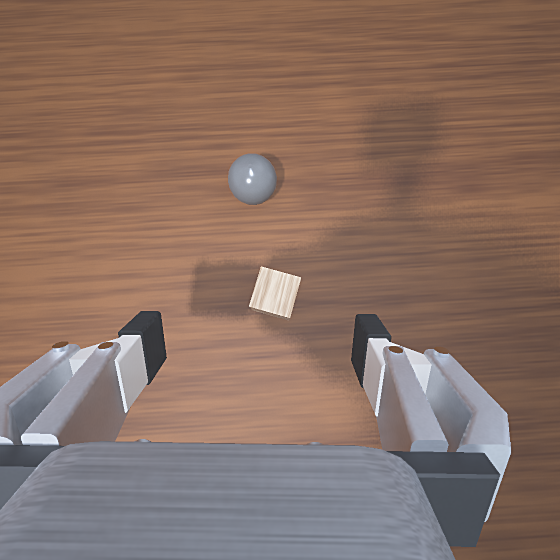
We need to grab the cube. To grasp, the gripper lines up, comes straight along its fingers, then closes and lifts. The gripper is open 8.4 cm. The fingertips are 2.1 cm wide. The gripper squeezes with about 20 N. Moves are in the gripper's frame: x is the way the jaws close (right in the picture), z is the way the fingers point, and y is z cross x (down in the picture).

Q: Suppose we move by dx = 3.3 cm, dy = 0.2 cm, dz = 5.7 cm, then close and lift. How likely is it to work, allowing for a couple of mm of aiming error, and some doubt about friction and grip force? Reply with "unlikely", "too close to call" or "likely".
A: too close to call
